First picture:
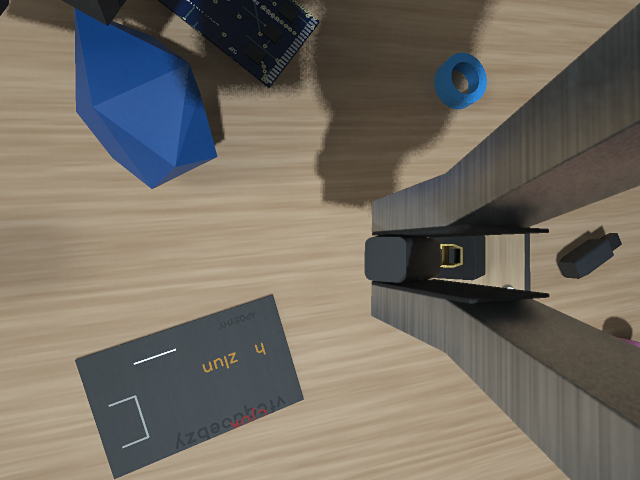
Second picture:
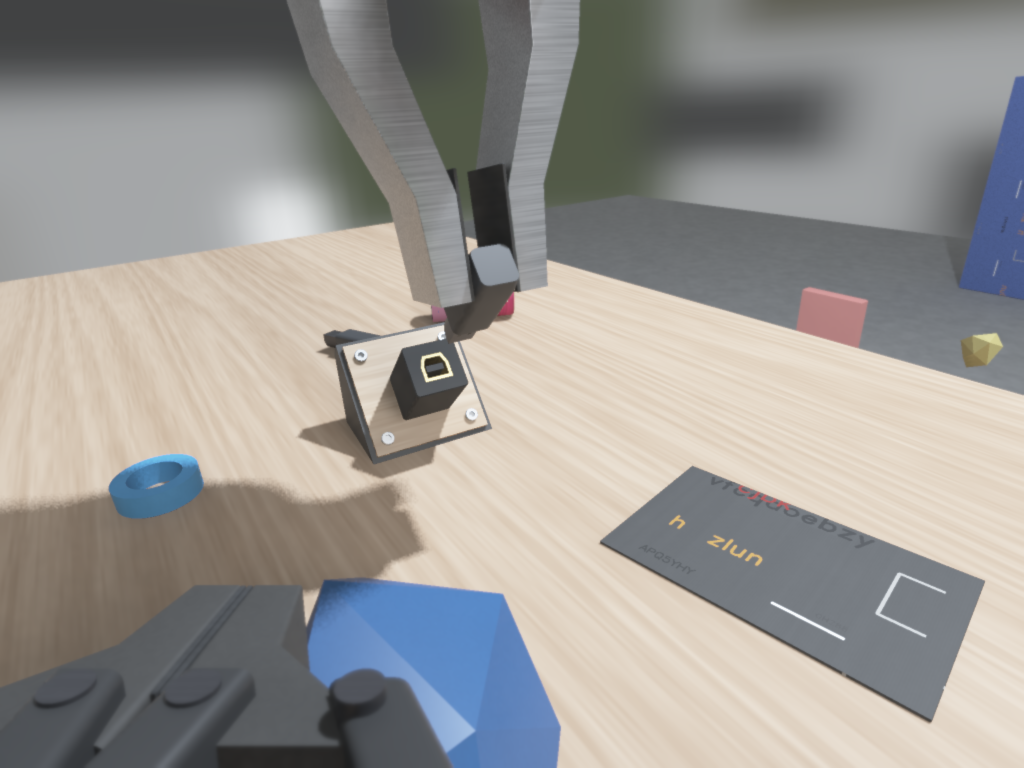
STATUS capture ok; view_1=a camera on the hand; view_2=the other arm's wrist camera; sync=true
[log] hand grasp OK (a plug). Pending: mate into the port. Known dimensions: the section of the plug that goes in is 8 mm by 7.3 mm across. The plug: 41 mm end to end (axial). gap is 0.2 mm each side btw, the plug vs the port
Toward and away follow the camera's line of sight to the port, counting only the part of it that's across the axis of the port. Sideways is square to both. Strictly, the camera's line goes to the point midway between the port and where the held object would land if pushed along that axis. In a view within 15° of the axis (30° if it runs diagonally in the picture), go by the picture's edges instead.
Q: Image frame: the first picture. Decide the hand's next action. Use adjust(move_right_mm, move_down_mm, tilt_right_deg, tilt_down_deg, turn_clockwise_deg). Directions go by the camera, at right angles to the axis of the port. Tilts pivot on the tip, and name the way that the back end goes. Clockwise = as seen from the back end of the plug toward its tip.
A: adjust(-0.1, 0.0, 0, 0, 0)
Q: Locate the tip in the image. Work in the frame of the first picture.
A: (431, 257)
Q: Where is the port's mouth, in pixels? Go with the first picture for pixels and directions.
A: (451, 255)
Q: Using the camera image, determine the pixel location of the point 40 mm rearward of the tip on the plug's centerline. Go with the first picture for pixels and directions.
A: (386, 259)
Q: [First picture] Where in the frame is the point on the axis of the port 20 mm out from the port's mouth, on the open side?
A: (438, 256)
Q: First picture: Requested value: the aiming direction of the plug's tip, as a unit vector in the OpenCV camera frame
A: [0.57, 0.03, 0.82]
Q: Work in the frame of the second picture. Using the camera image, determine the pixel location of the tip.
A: (456, 331)
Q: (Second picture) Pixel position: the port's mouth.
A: (435, 366)
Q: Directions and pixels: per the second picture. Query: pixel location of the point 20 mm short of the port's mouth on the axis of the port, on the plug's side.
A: (448, 344)
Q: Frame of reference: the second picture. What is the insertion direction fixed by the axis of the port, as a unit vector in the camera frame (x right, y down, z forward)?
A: [-0.33, 0.34, 0.88]
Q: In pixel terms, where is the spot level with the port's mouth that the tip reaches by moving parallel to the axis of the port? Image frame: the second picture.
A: (435, 366)
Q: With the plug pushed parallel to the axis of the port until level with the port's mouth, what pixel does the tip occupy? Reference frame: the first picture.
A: (451, 255)
